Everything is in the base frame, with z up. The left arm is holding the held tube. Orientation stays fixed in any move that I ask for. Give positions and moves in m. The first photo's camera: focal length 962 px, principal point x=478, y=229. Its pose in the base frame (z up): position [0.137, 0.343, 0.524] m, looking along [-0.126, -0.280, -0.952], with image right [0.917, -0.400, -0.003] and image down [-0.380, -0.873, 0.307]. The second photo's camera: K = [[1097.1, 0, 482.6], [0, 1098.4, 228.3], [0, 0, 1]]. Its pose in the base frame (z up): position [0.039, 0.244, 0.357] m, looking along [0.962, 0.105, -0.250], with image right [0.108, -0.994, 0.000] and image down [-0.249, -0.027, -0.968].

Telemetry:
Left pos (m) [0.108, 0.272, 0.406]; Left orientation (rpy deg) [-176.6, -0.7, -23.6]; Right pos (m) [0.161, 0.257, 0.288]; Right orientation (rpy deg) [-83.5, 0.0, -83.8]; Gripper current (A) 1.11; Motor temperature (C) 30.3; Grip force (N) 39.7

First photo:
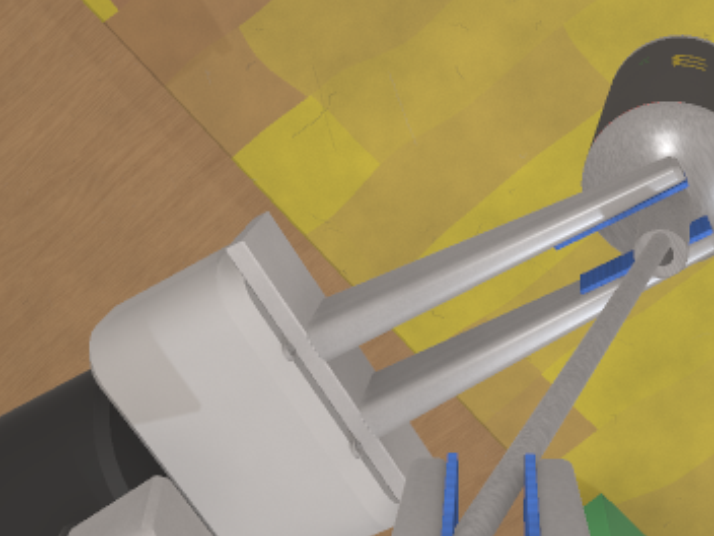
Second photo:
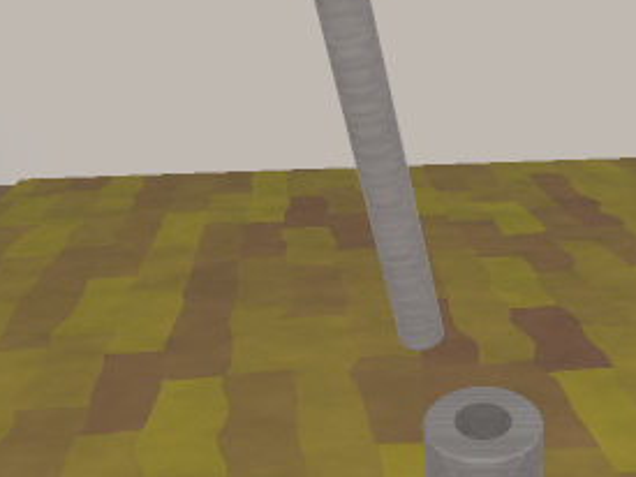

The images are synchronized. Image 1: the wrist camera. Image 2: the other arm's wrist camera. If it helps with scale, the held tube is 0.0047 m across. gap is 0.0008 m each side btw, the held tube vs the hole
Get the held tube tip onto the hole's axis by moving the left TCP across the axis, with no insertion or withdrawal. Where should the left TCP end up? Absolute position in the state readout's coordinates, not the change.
[0.105, 0.265, 0.405]
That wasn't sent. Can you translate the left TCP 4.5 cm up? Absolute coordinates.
[0.108, 0.272, 0.451]
